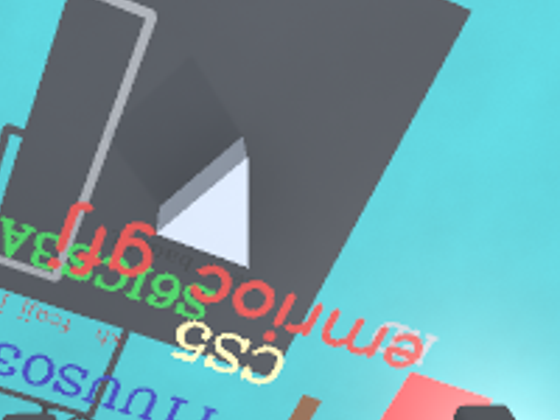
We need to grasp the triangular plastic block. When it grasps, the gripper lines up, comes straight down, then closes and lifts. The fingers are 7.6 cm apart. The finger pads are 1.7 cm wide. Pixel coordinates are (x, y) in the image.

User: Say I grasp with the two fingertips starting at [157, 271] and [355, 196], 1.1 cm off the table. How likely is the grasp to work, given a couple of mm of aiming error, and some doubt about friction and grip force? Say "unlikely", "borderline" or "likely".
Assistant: borderline
